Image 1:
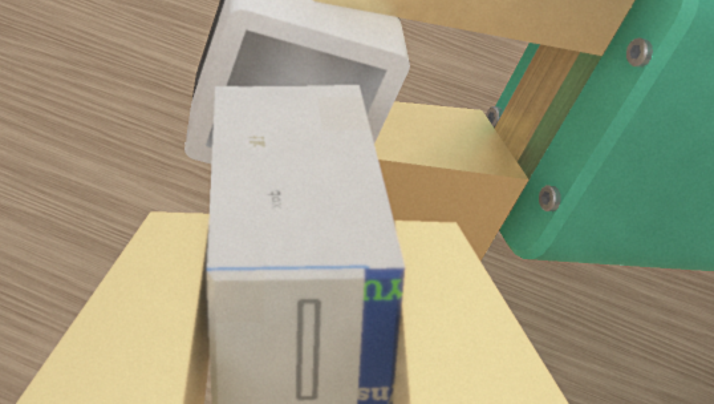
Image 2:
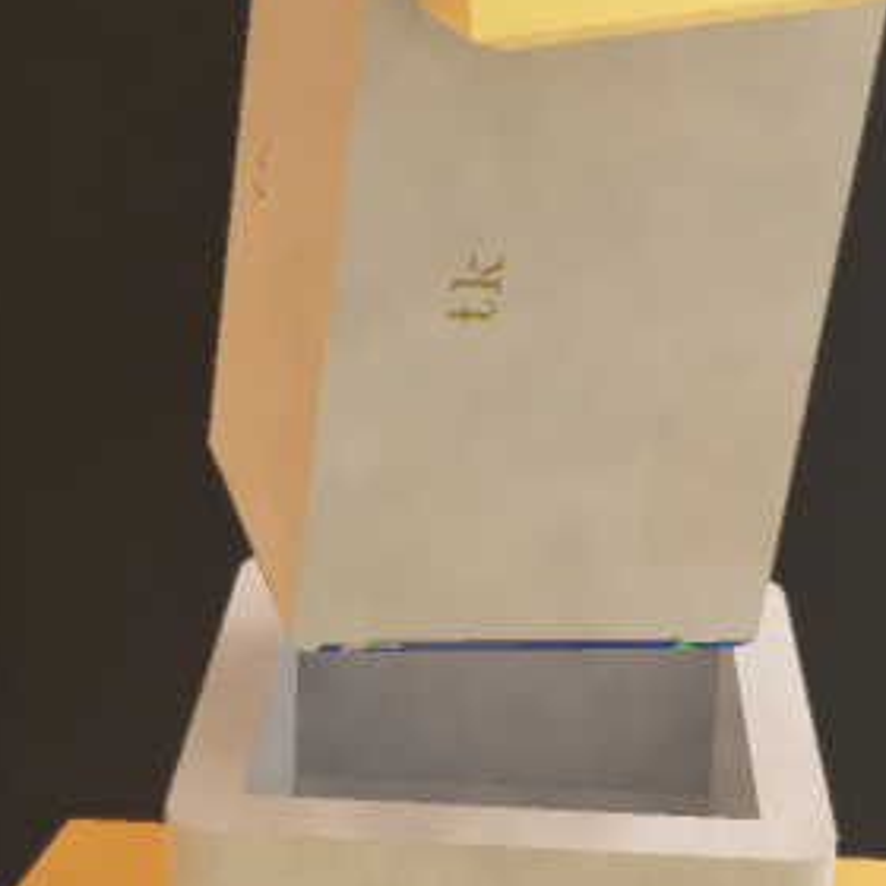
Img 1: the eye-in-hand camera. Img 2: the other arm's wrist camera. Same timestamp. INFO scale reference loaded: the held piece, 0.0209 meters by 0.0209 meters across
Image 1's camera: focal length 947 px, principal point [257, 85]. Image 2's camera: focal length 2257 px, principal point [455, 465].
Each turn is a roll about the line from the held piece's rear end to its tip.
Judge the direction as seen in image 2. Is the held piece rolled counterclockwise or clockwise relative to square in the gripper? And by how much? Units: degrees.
0 degrees
